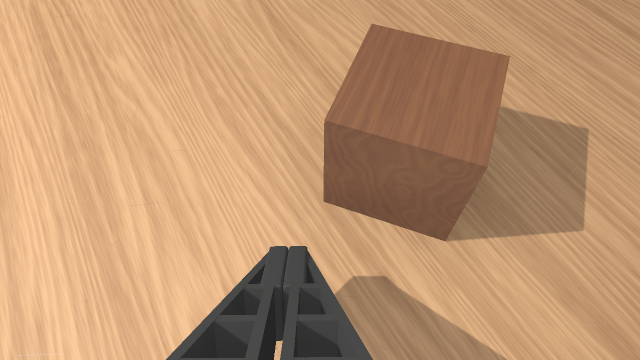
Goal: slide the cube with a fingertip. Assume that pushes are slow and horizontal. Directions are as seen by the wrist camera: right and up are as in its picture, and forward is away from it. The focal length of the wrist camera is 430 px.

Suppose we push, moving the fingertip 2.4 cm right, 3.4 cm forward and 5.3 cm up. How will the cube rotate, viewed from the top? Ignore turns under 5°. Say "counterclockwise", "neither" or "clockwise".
clockwise
